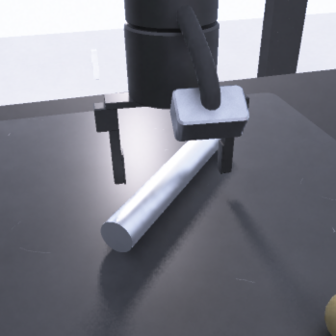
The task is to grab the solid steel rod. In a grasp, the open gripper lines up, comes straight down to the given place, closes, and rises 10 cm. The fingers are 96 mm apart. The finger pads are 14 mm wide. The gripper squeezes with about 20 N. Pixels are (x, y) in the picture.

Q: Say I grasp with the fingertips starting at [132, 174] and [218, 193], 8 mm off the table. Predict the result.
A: It's held firmly, and lifts cleanly.
